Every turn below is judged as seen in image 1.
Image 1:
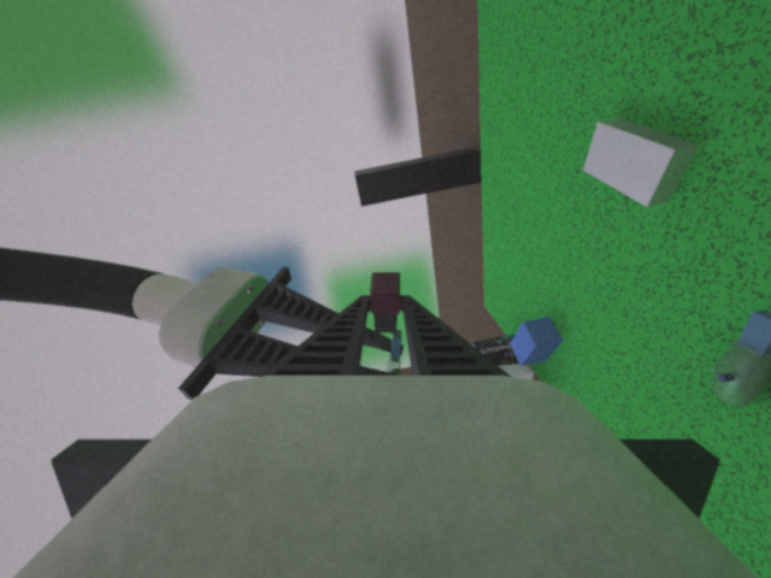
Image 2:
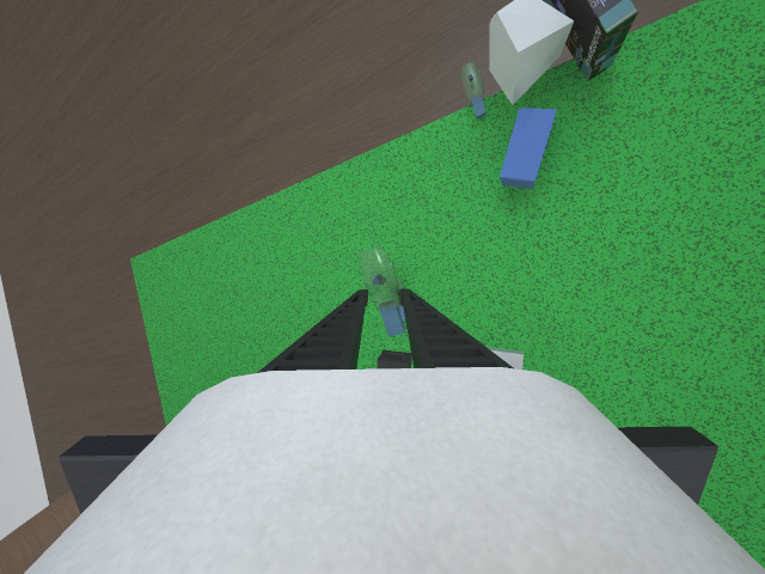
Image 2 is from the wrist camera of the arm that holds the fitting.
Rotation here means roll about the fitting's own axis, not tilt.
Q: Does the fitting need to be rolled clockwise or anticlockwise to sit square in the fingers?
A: clockwise
